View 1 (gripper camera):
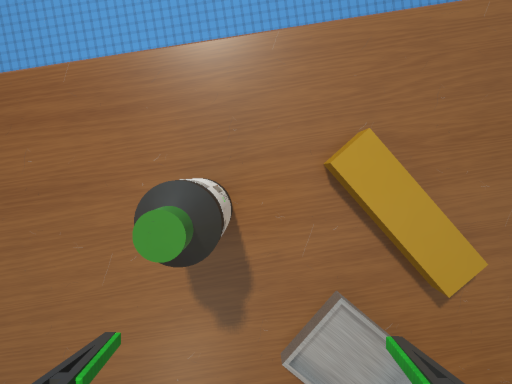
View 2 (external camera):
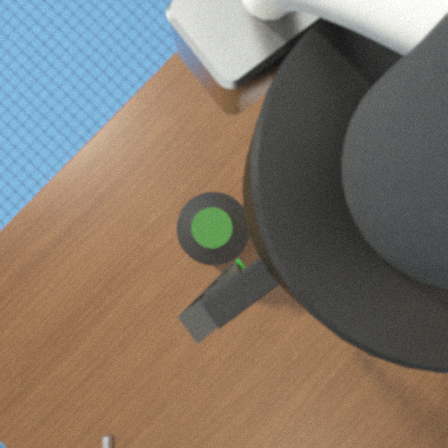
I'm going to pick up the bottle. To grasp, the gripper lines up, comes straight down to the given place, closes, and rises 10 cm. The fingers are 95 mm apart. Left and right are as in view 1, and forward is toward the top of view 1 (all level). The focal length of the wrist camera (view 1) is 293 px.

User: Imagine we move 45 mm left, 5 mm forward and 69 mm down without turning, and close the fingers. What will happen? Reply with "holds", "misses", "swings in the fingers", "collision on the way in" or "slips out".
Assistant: misses

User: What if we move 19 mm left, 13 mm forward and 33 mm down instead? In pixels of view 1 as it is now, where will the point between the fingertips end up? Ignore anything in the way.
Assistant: (214, 273)

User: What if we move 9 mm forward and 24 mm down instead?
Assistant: (253, 289)

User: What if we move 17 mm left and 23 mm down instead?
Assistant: (214, 310)

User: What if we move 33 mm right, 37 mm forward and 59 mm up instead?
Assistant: (464, 320)
